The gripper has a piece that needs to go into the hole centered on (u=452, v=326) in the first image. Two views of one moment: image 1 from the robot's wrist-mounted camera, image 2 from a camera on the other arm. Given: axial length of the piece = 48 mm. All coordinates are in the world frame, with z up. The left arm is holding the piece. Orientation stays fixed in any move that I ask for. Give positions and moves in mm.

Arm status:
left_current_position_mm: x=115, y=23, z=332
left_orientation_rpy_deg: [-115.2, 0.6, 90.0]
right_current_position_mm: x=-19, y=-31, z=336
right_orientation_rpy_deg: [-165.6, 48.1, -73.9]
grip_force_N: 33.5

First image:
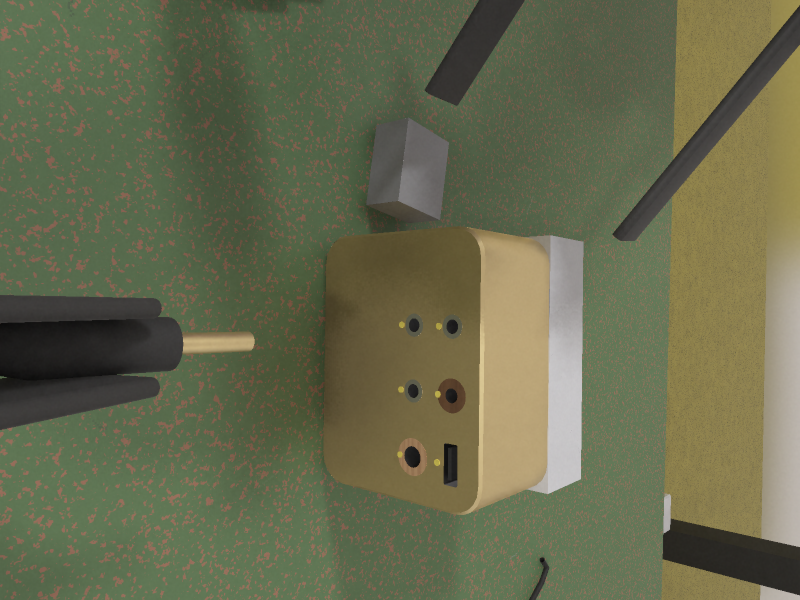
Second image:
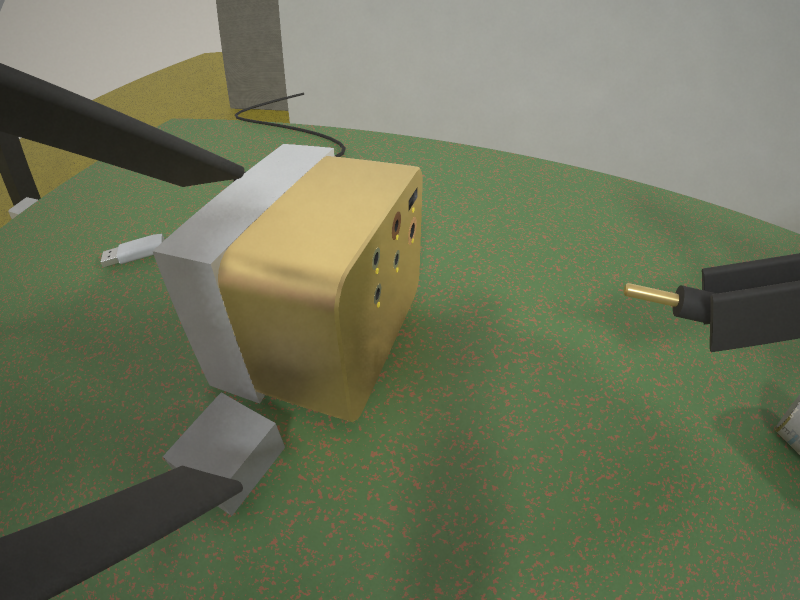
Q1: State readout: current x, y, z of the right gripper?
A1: x=-19, y=-31, z=336
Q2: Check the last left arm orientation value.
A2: [-115.2, 0.6, 90.0]
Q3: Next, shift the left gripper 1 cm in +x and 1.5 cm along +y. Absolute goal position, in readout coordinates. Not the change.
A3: x=125, y=38, z=332
